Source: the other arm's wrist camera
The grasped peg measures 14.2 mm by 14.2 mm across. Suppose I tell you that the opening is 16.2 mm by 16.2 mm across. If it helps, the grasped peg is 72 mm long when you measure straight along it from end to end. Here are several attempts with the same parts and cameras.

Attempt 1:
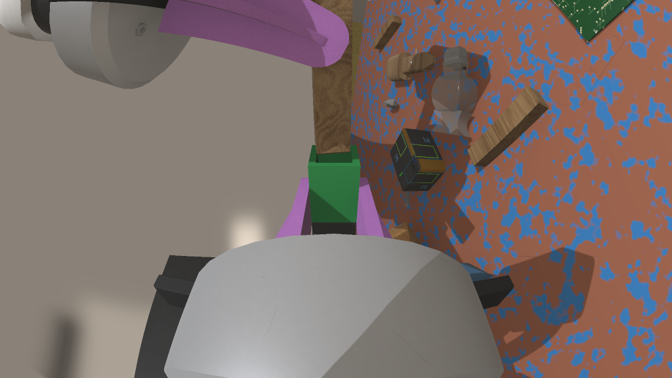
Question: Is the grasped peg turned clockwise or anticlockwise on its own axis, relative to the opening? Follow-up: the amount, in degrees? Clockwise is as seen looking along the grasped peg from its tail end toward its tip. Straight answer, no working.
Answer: Anticlockwise, 7.5°

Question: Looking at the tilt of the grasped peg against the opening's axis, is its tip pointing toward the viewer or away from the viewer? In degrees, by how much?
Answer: Away, 1.5°

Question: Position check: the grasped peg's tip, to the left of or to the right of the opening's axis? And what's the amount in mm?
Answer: Left, 1.2 mm

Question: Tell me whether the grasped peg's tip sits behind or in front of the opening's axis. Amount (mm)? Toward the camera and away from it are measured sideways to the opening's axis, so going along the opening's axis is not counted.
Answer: In front, 1.8 mm

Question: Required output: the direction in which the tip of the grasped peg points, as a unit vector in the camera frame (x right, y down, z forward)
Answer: [0.00, 0.82, 0.58]

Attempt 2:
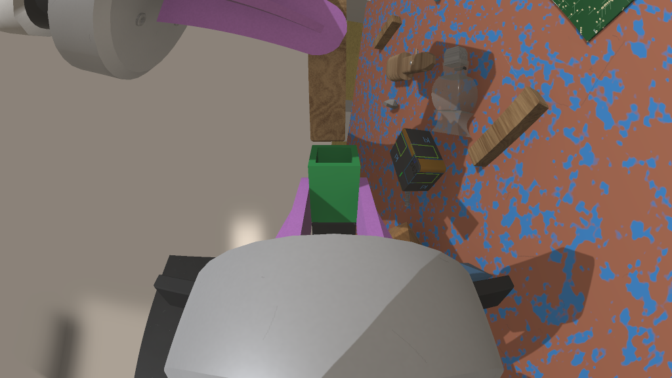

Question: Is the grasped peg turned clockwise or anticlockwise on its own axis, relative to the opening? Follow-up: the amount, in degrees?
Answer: Anticlockwise, 0.4°

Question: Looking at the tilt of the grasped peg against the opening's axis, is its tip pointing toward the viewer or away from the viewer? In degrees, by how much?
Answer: Toward, 2.9°

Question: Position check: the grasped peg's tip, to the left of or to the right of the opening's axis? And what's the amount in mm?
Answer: Left, 2.7 mm

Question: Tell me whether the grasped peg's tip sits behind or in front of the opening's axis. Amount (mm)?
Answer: In front, 1.1 mm

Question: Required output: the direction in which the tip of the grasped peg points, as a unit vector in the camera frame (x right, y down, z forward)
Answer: [0.00, 0.86, 0.51]

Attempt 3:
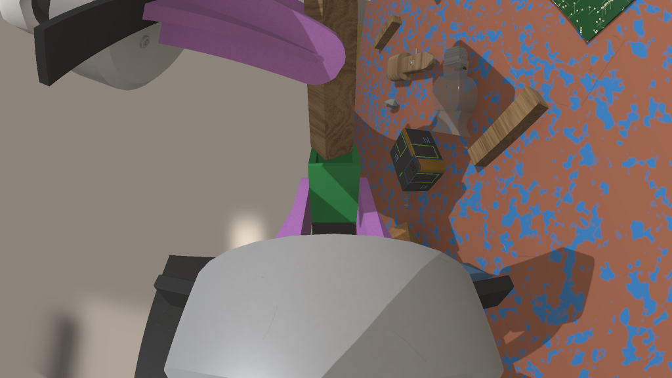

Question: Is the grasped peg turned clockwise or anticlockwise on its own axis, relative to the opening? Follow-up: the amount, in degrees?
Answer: Anticlockwise, 31.4°

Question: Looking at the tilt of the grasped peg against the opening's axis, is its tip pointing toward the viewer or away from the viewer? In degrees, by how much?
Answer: Away, 6.9°

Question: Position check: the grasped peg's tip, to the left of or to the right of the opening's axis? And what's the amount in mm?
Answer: Left, 1.3 mm

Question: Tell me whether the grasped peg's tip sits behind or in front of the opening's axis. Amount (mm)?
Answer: Behind, 1.4 mm

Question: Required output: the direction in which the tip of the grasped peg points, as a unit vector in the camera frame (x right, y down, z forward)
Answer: [0.00, 0.76, 0.65]

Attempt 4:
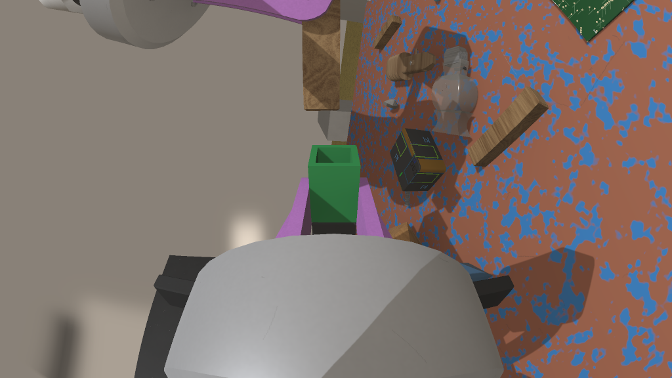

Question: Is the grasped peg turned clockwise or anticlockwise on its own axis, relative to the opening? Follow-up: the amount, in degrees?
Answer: Clockwise, 0.6°

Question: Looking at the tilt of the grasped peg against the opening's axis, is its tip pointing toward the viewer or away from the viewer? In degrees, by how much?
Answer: Toward, 3.4°

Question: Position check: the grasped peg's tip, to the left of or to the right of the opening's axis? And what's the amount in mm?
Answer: Left, 5.0 mm

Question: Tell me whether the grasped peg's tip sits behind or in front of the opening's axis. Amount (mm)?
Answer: Behind, 0.6 mm

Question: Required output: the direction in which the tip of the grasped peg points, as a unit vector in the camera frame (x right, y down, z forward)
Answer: [-0.01, 0.86, 0.50]

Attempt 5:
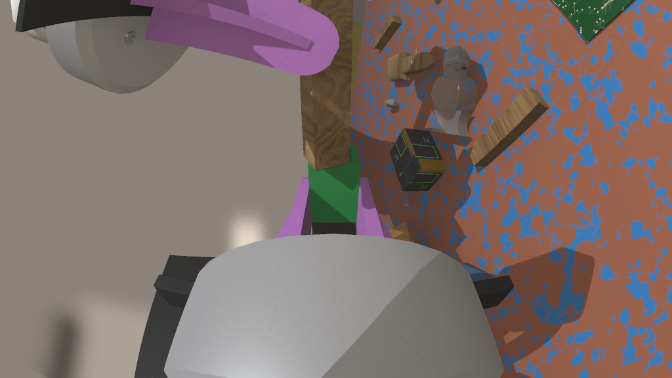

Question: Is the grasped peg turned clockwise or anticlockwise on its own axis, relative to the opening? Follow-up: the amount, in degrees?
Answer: Anticlockwise, 24.0°

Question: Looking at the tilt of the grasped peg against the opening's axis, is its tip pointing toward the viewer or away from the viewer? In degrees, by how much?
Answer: 0.0°

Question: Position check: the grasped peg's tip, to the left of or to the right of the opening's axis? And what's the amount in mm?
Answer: Left, 3.8 mm

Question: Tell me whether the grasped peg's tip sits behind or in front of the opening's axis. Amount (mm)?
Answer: In front, 12.3 mm

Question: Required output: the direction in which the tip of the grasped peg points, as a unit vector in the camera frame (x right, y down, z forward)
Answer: [-0.01, 0.83, 0.55]

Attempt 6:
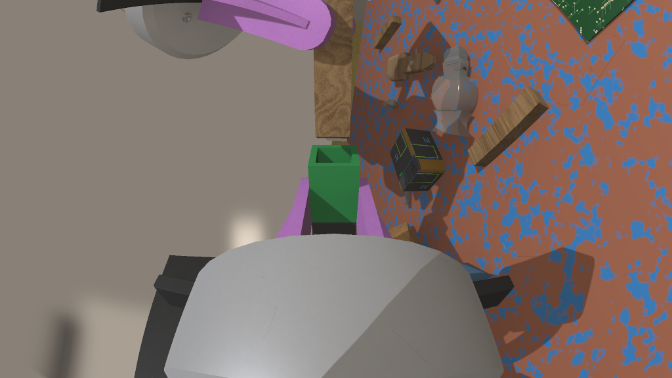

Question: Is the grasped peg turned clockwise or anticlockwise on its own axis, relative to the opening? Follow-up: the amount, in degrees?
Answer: 0.0°

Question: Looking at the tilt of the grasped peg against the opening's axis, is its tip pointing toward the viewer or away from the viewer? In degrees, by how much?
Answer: 0.0°

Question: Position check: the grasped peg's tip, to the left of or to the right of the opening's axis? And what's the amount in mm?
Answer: Left, 0.7 mm

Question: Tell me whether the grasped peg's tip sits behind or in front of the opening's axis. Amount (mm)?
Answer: In front, 0.2 mm

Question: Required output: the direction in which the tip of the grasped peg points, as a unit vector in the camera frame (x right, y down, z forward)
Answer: [-0.01, 0.83, 0.55]

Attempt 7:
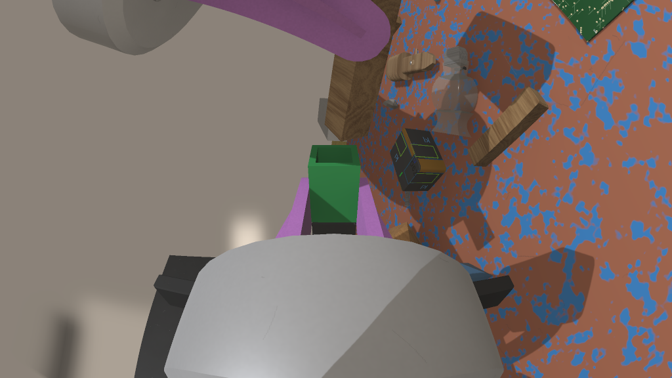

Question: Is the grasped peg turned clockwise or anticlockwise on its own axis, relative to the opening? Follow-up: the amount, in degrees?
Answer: Anticlockwise, 31.5°

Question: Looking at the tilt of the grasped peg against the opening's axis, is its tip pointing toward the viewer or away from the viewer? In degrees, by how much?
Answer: Away, 11.8°

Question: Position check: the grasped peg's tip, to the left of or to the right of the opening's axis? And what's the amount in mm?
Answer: Right, 5.0 mm

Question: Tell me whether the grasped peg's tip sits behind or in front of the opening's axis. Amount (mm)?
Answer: Behind, 2.3 mm

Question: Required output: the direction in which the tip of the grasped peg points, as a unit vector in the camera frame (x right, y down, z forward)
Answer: [-0.14, 0.69, 0.71]

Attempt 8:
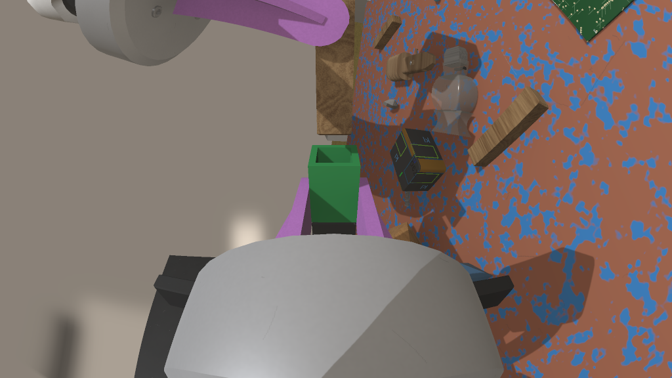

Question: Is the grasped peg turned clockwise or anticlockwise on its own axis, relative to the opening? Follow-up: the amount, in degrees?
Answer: 0.0°

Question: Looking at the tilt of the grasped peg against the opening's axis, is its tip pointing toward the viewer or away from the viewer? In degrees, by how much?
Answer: 0.0°

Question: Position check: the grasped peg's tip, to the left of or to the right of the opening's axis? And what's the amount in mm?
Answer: 0.0 mm

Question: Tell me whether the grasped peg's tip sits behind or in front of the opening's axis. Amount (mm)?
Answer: 0.0 mm

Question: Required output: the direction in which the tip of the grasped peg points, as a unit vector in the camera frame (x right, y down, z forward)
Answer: [-0.01, 0.83, 0.55]
